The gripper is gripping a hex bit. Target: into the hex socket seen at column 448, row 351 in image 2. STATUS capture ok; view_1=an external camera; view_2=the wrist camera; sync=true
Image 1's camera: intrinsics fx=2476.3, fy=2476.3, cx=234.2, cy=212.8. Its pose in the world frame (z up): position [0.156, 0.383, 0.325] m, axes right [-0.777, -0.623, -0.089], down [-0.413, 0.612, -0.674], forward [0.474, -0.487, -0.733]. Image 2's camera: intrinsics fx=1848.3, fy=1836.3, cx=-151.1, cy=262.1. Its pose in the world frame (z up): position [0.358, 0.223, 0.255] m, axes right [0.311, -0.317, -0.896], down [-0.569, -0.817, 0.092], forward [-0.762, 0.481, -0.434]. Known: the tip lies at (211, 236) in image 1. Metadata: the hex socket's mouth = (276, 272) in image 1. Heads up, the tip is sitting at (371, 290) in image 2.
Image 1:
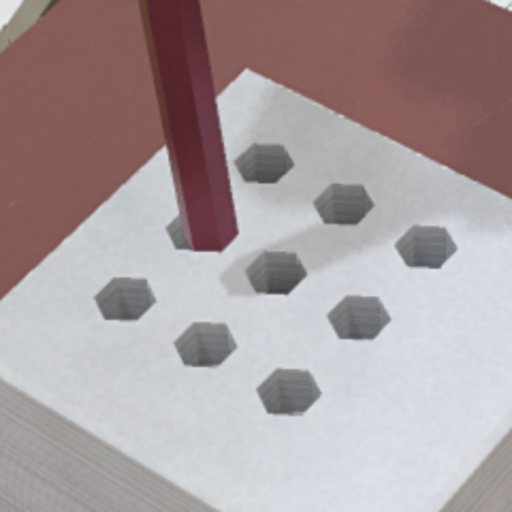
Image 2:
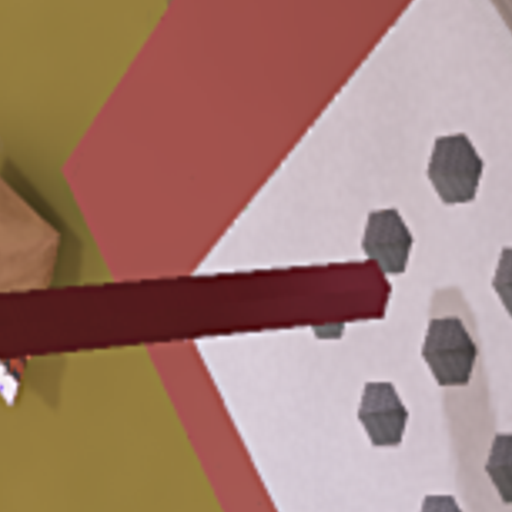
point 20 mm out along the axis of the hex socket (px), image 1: (258, 122)
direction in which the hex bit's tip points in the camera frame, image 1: [0.12, 0.68, 0.72]
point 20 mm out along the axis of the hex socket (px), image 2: (240, 382)
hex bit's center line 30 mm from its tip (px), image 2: (34, 323)
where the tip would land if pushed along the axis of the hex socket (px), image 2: (444, 280)
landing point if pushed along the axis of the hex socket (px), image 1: (219, 288)
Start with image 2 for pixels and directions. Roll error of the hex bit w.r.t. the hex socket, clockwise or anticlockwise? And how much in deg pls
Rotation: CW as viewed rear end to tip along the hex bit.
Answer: anticlockwise, 1.5°
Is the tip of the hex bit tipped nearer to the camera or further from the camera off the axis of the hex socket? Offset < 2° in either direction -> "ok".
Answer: ok
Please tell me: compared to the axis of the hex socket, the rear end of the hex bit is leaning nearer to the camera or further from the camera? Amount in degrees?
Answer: nearer, 1.1°
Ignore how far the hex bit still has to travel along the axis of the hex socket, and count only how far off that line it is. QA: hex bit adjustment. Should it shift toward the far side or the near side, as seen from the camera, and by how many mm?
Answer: Far side, 1 mm
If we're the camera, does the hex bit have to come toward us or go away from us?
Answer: away from us
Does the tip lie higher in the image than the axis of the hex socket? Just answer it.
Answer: yes
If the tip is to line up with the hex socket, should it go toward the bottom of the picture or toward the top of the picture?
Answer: down
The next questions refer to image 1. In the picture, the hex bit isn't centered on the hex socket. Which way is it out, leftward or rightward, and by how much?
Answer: Leftward, 5 mm
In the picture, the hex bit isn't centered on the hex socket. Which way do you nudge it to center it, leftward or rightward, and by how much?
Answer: Rightward, 5 mm
